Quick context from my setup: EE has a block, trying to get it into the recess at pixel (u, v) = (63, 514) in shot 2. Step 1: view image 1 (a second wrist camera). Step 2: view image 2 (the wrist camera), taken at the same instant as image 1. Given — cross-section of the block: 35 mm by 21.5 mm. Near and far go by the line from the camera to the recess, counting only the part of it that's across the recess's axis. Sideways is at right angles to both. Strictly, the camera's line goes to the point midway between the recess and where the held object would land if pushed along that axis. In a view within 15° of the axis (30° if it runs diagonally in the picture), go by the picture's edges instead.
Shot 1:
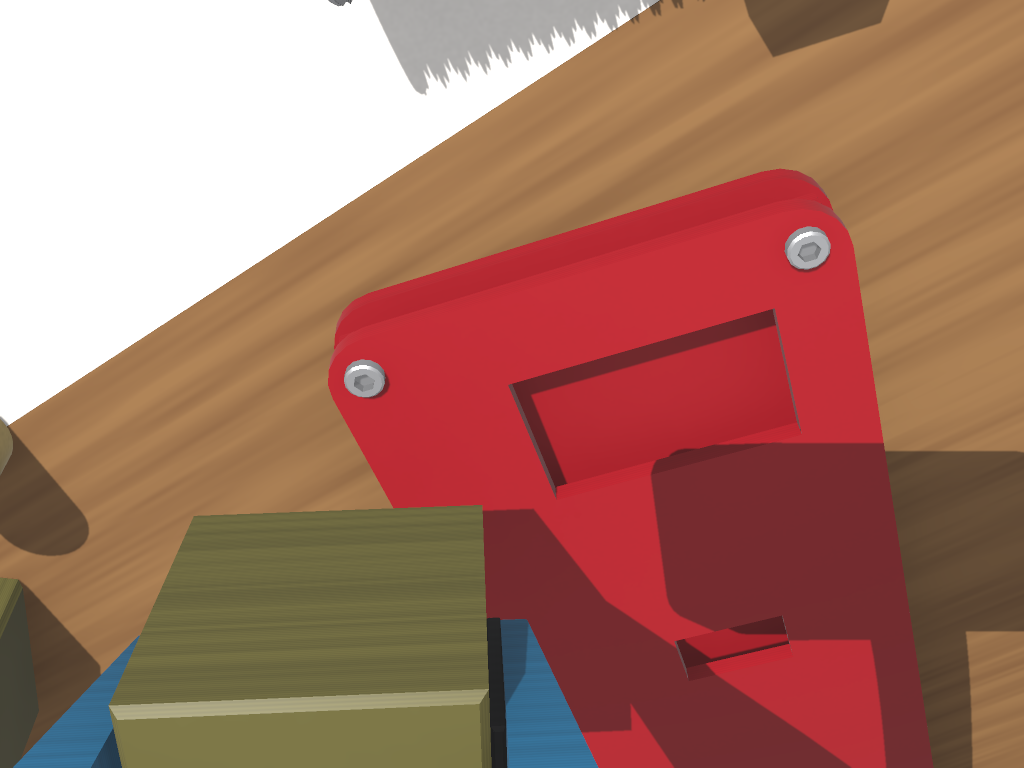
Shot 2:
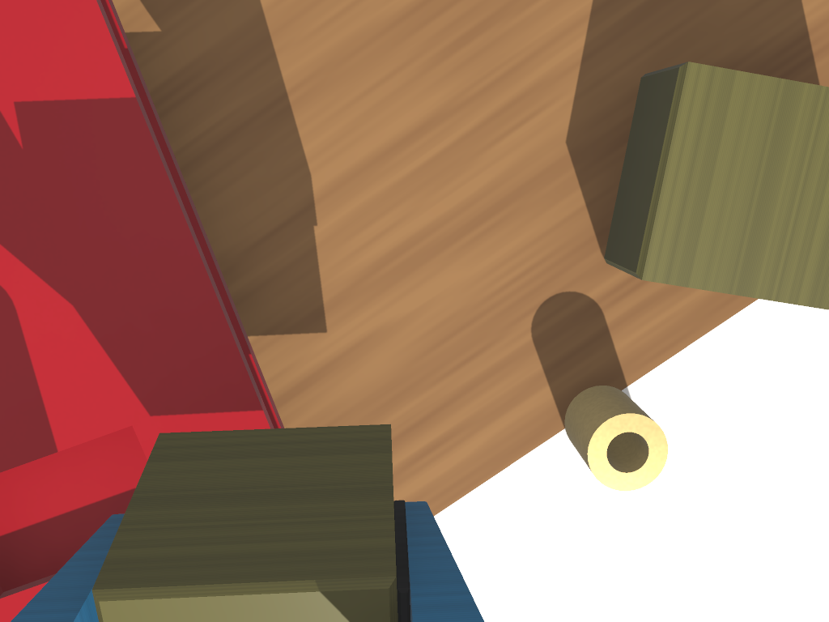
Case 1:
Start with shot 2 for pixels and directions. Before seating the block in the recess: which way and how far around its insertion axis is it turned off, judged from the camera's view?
clockwise 18°
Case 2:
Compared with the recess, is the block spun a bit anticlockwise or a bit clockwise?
clockwise
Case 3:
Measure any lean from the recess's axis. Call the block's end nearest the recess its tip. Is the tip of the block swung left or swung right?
It's swung left.
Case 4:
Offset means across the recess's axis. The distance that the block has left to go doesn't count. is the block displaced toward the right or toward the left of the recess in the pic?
toward the right
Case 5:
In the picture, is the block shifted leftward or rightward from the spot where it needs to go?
It's shifted rightward.
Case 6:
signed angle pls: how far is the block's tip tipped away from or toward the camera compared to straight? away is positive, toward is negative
-11°
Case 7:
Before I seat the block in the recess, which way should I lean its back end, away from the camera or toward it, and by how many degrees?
Toward the camera, by 11 degrees.
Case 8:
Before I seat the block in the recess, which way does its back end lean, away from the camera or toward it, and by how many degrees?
Away from the camera, by 11 degrees.
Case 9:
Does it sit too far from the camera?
No.
